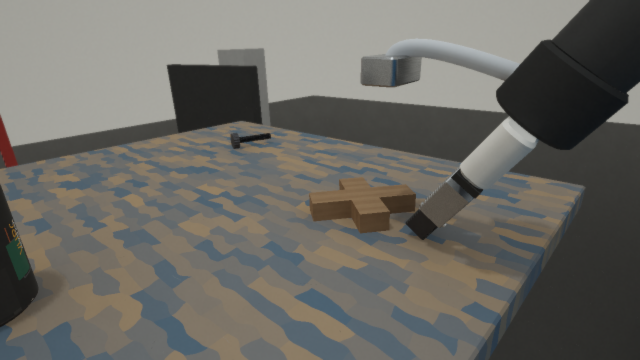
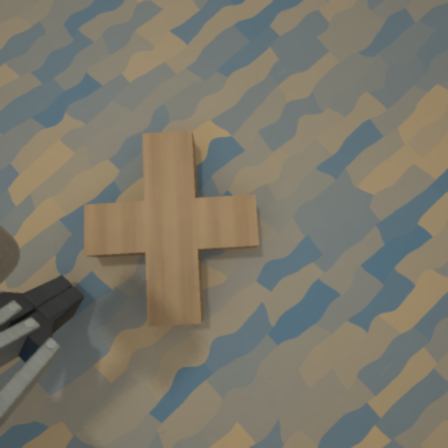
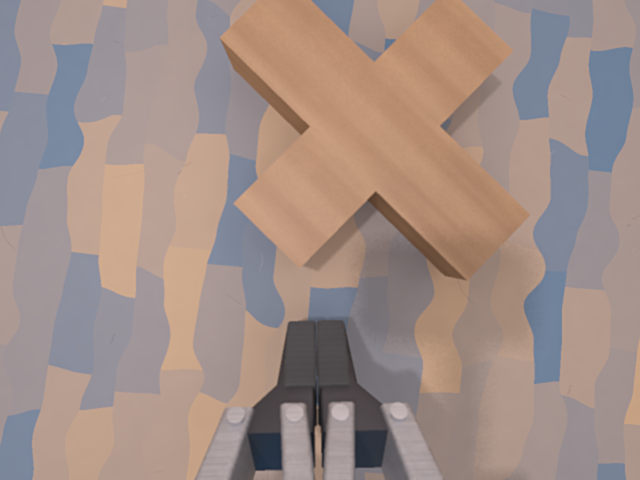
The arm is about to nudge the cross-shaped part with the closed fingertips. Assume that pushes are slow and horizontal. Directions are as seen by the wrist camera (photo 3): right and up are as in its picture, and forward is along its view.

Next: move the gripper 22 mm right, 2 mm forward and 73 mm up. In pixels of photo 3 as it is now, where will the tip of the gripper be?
(378, 137)

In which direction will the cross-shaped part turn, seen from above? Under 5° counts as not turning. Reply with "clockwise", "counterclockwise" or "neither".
neither
